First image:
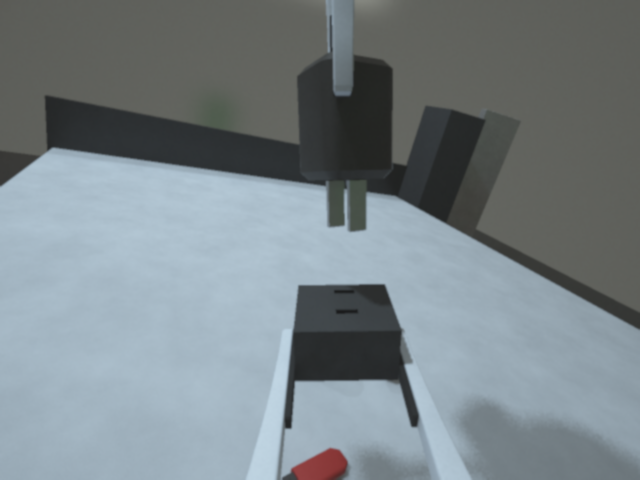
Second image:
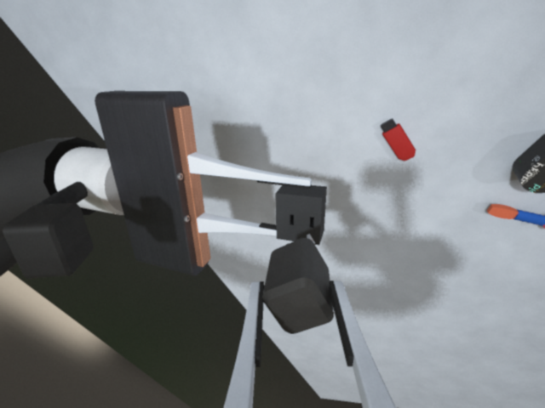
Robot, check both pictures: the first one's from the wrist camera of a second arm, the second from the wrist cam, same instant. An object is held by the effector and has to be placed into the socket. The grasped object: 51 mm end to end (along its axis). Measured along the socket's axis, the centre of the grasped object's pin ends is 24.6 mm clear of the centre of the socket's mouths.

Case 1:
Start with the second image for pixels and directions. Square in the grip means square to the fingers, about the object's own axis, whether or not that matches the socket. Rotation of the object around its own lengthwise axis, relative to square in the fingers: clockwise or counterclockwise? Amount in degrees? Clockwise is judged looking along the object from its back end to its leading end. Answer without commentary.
counterclockwise, 29°
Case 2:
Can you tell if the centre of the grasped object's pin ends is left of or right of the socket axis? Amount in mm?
right, 4.7 mm
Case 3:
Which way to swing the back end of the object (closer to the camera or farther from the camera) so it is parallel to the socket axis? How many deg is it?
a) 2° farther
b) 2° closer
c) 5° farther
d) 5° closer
c
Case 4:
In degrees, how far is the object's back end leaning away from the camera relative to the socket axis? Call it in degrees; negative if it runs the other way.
-5
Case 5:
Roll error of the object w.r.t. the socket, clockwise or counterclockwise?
counterclockwise
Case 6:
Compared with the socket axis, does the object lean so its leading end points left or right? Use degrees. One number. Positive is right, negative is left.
-11
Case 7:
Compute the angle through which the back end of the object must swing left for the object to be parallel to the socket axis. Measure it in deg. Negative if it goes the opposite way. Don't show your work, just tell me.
+11
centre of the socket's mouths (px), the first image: (345, 301)
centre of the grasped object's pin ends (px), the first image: (346, 229)
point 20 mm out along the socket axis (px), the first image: (346, 247)
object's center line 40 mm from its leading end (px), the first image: (344, 101)
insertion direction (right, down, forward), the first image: [0.01, 0.93, 0.37]
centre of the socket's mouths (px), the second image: (301, 221)
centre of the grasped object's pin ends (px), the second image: (300, 243)
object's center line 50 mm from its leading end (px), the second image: (297, 310)
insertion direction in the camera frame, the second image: [0.31, -0.40, 0.86]
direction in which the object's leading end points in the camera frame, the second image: [0.11, -0.41, 0.91]
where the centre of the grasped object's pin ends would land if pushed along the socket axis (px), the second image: (309, 222)
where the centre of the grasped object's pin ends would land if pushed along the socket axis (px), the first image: (345, 293)
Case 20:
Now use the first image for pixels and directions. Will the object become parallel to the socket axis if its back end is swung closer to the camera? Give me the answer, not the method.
yes
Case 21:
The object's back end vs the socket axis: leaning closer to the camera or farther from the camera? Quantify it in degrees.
farther, 12°
